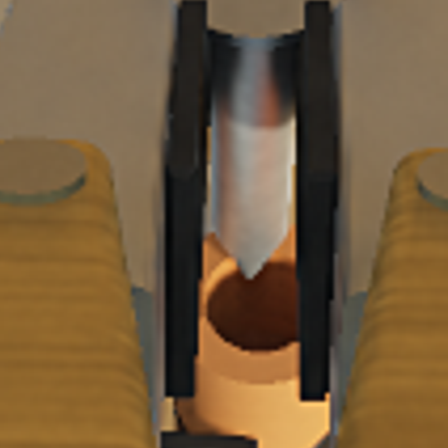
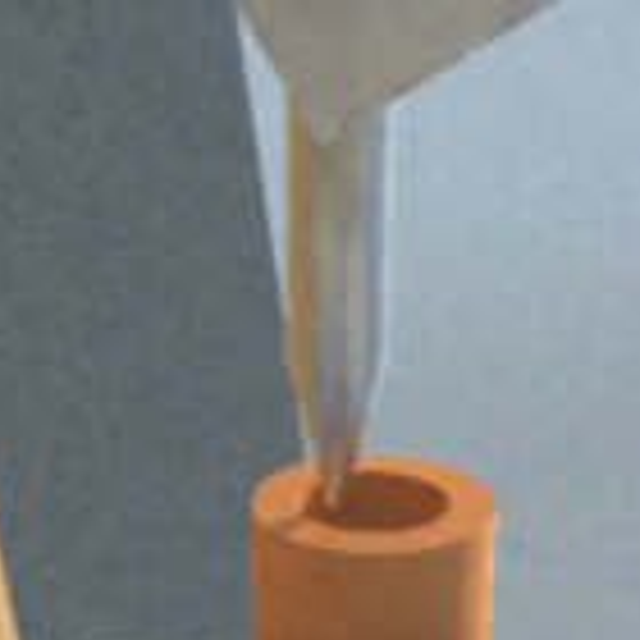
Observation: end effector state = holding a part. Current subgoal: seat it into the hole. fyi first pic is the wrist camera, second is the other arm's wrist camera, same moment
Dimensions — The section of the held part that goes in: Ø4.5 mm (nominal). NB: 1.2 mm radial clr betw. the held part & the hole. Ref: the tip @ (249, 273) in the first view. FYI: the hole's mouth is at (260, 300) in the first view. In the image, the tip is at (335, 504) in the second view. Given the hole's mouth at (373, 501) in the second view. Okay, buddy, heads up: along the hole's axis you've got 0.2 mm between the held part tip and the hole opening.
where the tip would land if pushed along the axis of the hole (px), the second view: (335, 507)
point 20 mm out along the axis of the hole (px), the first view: (266, 136)
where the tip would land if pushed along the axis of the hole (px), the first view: (249, 274)
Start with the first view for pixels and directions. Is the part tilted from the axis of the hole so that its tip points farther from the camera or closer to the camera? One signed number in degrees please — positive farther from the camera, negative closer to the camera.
0
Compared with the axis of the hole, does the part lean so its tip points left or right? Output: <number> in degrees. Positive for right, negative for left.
0
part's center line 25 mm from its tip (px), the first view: (254, 56)
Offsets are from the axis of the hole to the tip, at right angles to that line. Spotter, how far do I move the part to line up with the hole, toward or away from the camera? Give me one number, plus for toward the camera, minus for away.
+2 mm
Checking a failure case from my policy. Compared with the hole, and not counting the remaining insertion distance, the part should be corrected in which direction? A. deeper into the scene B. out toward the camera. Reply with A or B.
B
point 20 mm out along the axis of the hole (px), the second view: (384, 39)
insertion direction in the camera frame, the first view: [0.00, 0.42, 0.91]
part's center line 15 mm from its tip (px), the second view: (339, 166)
